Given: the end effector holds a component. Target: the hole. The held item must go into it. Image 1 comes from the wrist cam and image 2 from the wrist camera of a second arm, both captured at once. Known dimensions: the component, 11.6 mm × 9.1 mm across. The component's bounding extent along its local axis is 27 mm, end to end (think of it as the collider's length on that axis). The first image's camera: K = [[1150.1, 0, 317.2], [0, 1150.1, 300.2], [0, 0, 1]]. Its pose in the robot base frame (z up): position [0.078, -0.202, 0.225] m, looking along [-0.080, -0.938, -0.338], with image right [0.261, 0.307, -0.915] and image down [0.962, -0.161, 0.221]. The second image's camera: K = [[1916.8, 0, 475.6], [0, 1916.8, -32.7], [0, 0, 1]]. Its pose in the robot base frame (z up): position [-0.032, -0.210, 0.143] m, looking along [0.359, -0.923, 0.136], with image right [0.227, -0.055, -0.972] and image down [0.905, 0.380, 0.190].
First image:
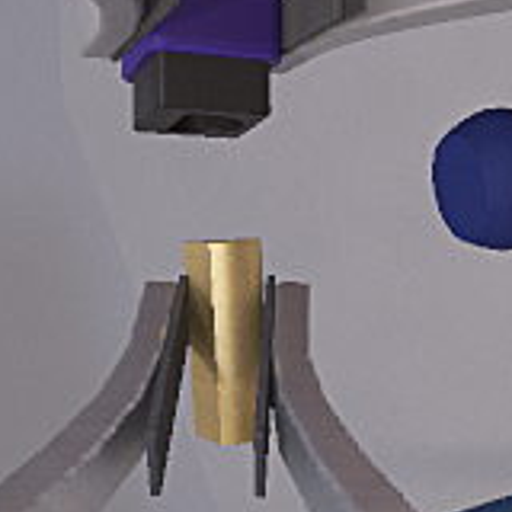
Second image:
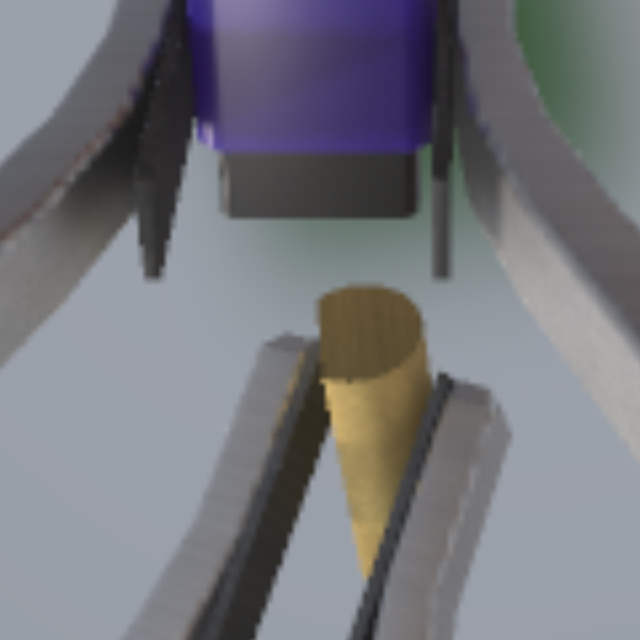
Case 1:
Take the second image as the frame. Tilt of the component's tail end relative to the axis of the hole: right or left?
right
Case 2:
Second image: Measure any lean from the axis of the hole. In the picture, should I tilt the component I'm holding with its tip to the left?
No
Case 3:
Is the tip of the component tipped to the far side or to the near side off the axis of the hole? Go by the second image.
near side
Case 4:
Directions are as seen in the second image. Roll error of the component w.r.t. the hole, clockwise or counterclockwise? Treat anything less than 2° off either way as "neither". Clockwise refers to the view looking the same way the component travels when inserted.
clockwise
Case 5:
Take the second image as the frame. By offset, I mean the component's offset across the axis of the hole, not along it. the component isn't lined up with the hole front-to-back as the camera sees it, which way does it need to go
back, away from the camera
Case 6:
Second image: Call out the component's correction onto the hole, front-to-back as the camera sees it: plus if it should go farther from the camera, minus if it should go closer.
+1 mm
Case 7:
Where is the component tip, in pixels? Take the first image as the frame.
x=218, y=241
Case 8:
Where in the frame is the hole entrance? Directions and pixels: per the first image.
x=200, y=124
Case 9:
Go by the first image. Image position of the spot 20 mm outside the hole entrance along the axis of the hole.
x=201, y=268
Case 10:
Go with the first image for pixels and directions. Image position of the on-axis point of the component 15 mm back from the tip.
x=224, y=349
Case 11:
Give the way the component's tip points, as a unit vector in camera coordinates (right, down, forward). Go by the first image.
[-0.05, -0.99, -0.09]
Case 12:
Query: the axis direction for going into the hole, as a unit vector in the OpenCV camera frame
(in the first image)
[-0.01, -1.00, 0.07]
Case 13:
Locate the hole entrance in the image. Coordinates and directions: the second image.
x=326, y=166
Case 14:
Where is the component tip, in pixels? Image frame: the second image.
x=357, y=332
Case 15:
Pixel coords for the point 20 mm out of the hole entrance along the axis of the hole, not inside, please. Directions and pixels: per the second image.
x=335, y=355
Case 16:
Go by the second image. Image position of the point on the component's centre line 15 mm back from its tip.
x=377, y=446
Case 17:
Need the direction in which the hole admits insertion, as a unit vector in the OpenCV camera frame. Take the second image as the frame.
[0.00, -0.89, -0.46]
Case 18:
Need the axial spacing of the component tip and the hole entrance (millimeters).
16 mm
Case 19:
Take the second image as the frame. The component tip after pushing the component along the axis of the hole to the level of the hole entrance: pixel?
x=351, y=175
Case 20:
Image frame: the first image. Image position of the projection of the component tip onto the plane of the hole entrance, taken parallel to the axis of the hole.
x=217, y=123
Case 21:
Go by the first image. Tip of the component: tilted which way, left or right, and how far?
3° to the left
